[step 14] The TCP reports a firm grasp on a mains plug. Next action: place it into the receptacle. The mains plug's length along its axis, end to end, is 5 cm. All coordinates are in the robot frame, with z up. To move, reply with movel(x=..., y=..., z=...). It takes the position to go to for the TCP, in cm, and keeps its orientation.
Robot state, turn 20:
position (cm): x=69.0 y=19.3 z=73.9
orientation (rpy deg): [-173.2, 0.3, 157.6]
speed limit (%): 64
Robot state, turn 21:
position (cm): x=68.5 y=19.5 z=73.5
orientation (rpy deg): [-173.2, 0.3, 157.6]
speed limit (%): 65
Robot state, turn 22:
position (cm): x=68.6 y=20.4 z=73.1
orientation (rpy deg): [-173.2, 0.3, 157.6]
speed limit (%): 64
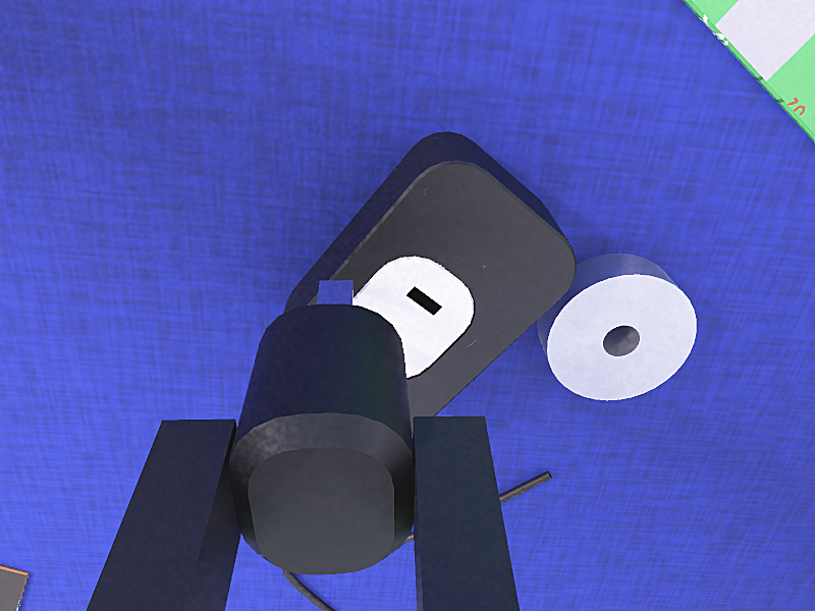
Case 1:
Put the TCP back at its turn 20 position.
movel(x=69.0, y=19.3, z=73.9)
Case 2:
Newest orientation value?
[-173.2, 0.3, 157.6]
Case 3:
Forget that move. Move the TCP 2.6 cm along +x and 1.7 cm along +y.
movel(x=71.2, y=22.1, z=73.1)
